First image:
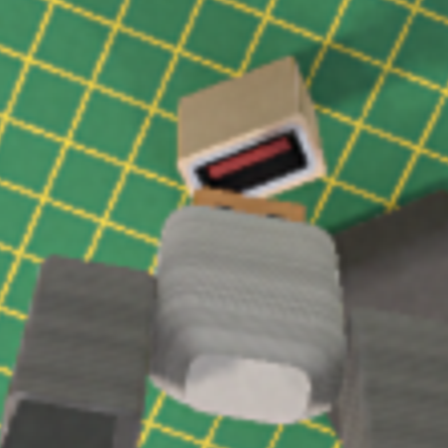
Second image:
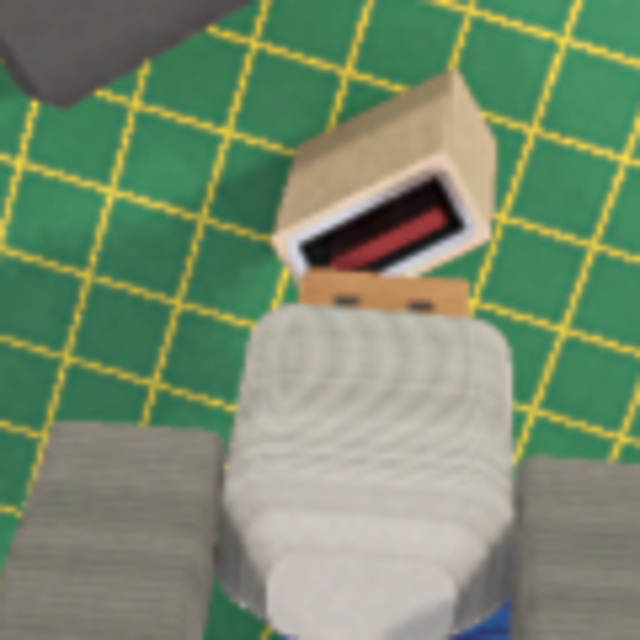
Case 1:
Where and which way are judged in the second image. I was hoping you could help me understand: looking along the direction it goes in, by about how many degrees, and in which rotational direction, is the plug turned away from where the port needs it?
32° clockwise
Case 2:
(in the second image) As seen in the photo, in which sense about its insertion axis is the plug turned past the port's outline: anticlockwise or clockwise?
clockwise
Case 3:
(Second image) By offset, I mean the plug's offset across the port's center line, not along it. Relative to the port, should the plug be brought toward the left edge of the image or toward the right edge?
It should be brought toward the left edge.
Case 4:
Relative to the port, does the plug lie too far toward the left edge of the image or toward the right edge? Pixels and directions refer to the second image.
It lies too far toward the right edge.
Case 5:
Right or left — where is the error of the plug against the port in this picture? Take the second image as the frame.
Right
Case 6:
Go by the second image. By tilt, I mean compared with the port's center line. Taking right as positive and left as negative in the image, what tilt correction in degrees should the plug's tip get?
2°
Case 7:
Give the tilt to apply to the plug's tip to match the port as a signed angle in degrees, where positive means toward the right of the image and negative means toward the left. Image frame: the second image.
+2°
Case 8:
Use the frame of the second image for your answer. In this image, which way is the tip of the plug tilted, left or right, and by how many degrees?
Left, 2 degrees
